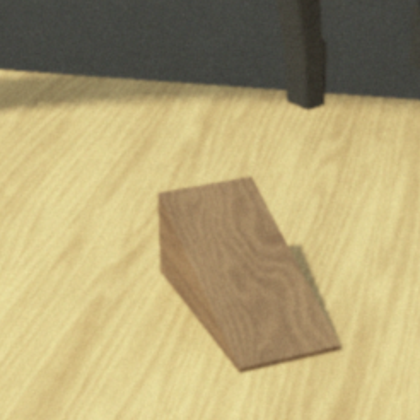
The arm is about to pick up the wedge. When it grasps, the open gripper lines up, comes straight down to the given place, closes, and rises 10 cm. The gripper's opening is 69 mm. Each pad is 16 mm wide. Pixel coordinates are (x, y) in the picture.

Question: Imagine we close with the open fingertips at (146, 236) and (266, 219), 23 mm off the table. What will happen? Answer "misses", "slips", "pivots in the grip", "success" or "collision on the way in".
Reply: success
